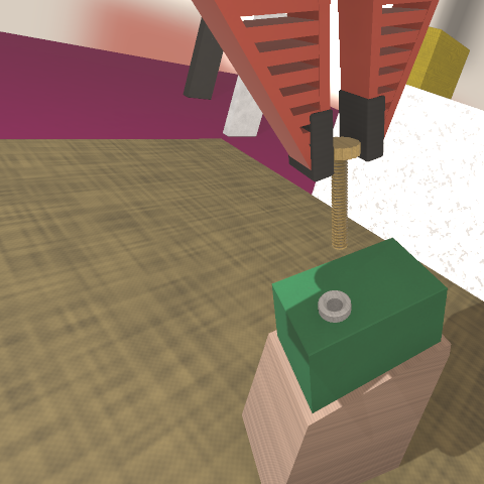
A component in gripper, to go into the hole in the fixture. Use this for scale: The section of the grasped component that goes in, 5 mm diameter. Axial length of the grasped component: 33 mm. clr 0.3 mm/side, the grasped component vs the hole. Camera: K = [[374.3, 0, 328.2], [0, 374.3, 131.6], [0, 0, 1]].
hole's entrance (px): (334, 302)
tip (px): (339, 245)
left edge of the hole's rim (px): (326, 302)
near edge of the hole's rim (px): (334, 309)
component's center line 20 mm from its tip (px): (339, 185)
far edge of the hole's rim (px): (334, 295)
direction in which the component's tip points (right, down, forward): [0.01, 0.97, 0.26]
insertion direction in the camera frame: [0.02, 0.92, 0.38]
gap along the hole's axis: 26.6 mm
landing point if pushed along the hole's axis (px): (340, 310)

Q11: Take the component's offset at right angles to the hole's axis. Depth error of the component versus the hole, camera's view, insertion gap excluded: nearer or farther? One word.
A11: nearer

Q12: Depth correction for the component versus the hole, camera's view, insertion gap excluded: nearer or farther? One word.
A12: farther

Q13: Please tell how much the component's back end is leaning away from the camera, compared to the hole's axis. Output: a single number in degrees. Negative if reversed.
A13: 7.3

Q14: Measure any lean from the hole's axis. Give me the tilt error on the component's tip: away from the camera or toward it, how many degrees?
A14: Toward the camera, 7.3°
